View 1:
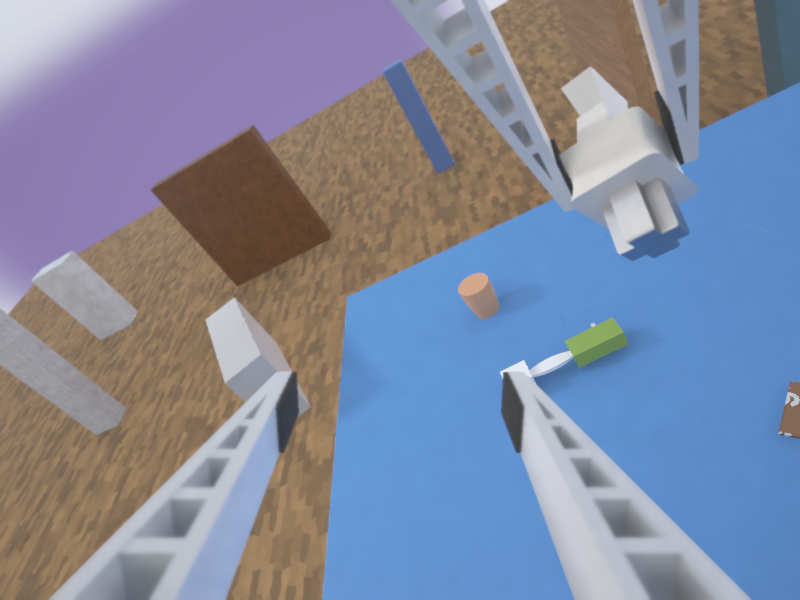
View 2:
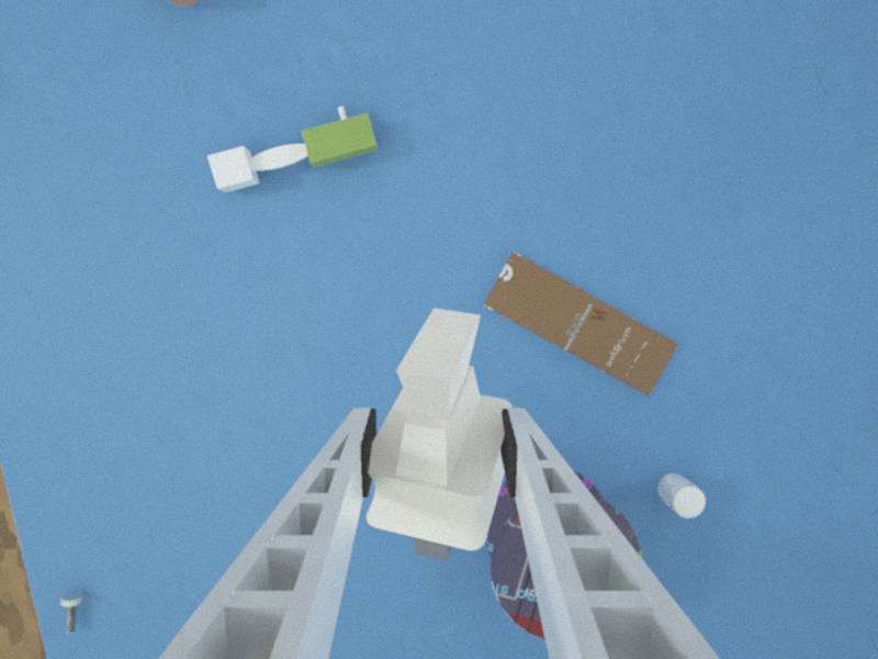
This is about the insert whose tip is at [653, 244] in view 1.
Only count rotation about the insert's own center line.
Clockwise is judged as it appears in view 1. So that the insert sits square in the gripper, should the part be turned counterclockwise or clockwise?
Clockwise
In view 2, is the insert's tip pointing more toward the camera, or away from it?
Away
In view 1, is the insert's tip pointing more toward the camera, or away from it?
Toward
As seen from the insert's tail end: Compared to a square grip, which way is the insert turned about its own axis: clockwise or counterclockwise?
Clockwise
